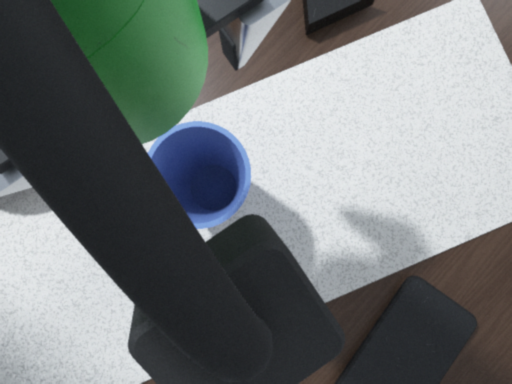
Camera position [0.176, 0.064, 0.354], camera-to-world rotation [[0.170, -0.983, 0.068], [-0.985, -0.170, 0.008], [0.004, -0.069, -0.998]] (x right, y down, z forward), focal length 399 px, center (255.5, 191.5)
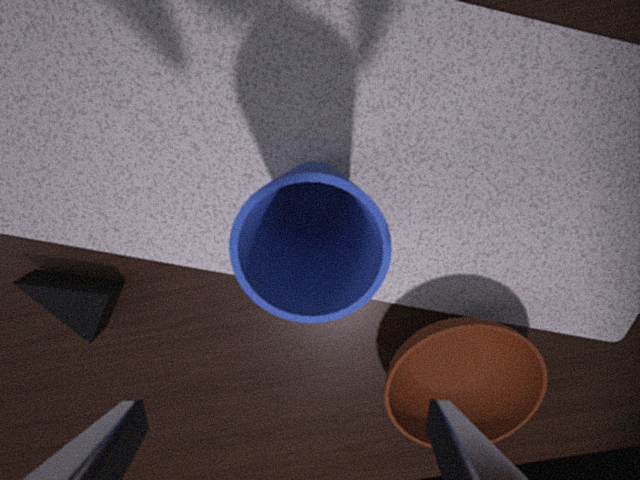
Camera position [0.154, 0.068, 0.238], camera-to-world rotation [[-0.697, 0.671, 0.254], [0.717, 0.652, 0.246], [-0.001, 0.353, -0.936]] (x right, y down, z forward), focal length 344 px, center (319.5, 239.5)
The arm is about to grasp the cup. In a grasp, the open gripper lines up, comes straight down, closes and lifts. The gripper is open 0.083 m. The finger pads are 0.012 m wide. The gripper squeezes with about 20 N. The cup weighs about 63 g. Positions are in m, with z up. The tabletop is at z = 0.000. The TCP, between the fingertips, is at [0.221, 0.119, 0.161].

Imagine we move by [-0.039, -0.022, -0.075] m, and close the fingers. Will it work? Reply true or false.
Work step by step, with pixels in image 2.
Open fingertips: [231, 205] and [413, 205]
Their height above the table: 0.086 m
Way in: clear.
The fingers overlap it by 0.020 m from their tips.
Width at the pads: 0.062 m
Once gripped, the pads press on it about 20° from head-on.
Weight: about 63 g
Center of mass: [313, 216], 0.016 m horizontally from the middle of where it's gripped
The pads can hold that.
Answer: true
